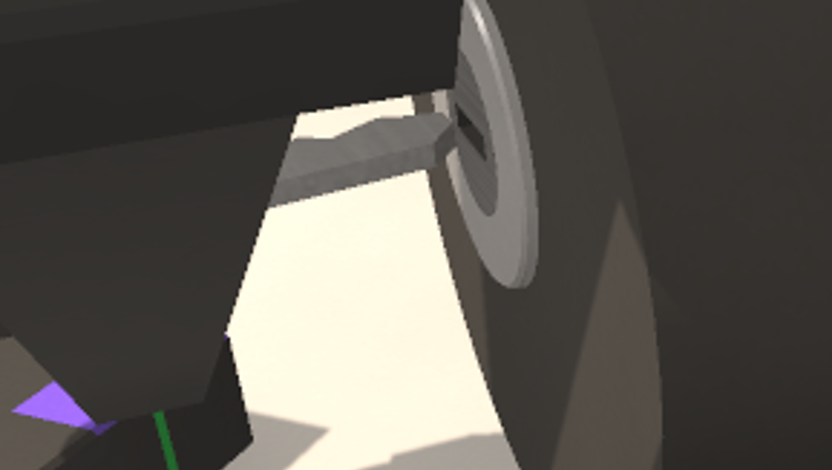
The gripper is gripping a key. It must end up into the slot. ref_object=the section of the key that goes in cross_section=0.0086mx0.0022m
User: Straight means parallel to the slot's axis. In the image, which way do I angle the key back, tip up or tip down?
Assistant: Tip down
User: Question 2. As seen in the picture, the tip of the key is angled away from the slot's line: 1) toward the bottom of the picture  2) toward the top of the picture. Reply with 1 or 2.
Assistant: 2
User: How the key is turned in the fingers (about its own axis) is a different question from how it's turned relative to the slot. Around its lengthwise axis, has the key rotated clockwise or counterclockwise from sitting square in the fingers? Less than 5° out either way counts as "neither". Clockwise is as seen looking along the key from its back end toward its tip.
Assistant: Counterclockwise
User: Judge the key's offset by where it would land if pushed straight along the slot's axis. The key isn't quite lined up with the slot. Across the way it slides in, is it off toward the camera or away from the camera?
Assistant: away
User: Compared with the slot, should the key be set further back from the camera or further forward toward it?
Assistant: Further forward
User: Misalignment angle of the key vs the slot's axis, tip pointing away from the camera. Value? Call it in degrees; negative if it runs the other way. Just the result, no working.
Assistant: +5
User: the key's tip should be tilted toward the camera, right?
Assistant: yes
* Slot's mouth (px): [470, 131]
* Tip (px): [449, 128]
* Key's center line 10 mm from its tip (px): [338, 155]
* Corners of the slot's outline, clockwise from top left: [455, 101], [484, 136], [487, 163], [458, 127]
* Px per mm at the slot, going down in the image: 12.0
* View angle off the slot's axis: 78°
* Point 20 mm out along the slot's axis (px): [234, 179]
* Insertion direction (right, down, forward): [0.92, -0.25, 0.29]
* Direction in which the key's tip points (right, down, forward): [0.88, -0.29, 0.36]
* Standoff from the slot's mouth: 1 mm
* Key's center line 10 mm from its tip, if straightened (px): [336, 151]
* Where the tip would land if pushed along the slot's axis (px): [459, 126]
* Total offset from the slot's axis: 4 mm
